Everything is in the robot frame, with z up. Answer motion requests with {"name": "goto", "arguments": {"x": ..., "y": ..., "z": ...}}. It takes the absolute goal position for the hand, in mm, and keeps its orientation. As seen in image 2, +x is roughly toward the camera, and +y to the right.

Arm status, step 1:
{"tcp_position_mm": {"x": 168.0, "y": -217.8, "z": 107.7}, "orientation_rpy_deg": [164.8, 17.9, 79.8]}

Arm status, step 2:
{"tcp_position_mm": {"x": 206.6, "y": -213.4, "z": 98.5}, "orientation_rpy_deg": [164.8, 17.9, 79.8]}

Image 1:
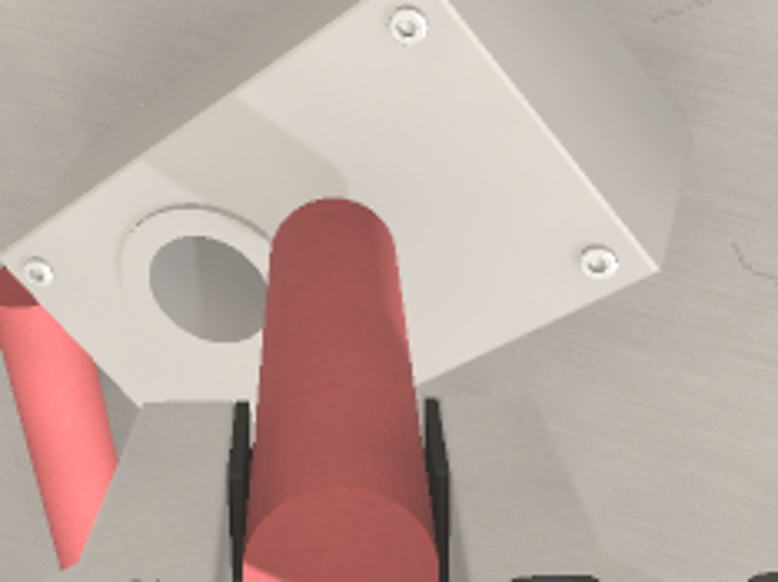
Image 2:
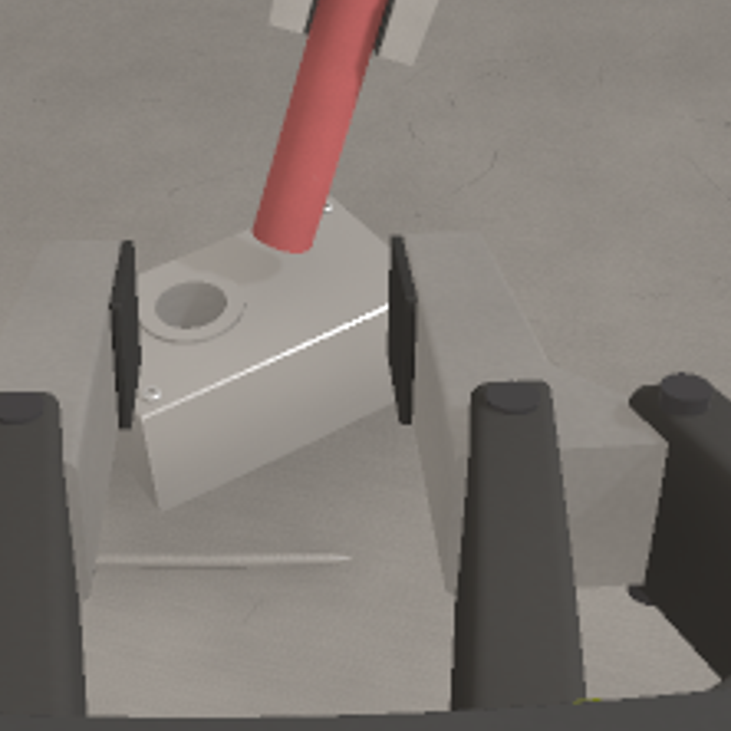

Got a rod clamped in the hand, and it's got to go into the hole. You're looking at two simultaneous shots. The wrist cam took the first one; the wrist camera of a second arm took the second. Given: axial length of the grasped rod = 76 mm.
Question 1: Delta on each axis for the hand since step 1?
{"x": 38.6, "y": 4.4, "z": -9.2}
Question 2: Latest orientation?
[164.8, 17.9, 79.8]
